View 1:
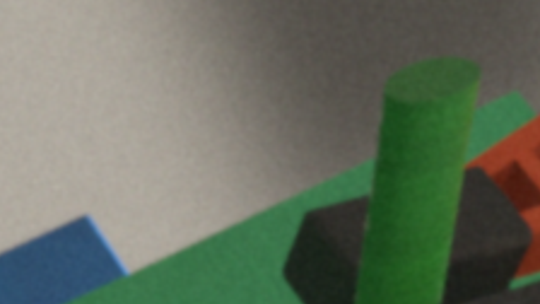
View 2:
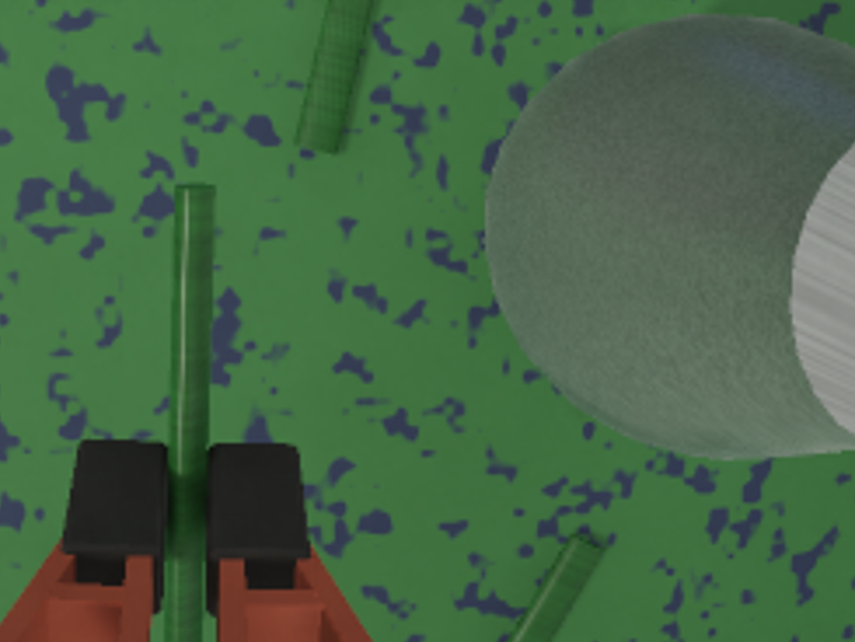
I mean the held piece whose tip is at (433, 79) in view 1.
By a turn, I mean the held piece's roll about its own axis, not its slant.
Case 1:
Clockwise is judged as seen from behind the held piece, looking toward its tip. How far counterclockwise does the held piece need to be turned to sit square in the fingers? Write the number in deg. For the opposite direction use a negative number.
-10
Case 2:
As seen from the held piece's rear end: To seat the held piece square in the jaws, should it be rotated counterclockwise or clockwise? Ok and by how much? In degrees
clockwise, 10 degrees
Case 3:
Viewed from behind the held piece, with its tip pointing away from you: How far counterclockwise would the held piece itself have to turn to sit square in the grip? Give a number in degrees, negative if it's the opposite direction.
-10
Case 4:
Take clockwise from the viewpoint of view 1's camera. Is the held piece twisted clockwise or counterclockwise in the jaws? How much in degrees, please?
clockwise, 10 degrees
